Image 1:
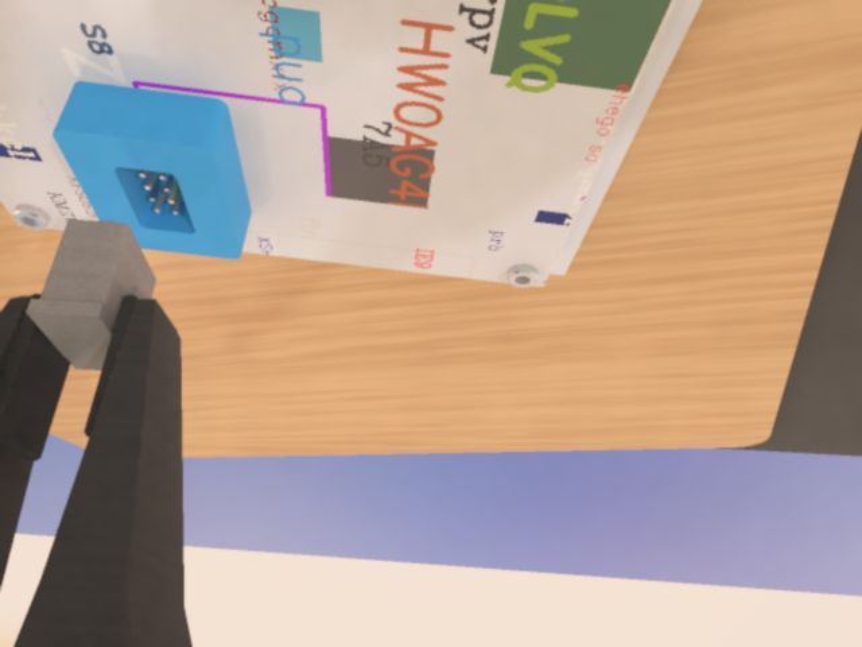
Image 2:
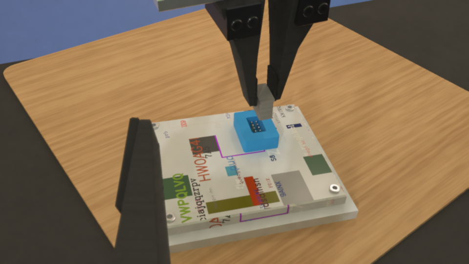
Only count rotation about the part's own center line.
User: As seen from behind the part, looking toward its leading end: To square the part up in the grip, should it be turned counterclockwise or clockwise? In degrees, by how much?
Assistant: 5° counterclockwise
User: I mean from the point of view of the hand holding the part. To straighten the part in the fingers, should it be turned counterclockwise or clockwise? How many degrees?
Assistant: 5° counterclockwise
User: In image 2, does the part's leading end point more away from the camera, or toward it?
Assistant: away
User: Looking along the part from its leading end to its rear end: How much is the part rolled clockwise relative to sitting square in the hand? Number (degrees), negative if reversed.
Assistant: -5
